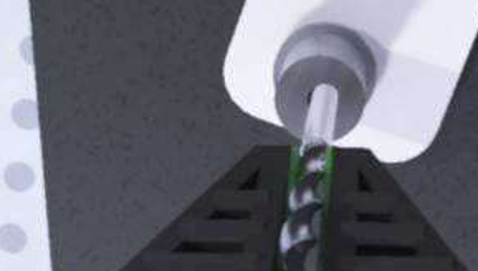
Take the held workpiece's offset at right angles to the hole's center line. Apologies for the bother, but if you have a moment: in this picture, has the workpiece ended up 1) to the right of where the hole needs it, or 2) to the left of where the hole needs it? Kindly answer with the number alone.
1
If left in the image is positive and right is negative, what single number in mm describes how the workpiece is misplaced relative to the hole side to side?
-0.8 mm
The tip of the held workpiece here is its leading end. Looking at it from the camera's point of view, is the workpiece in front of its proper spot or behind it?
front
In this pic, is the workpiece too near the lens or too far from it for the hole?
Too near
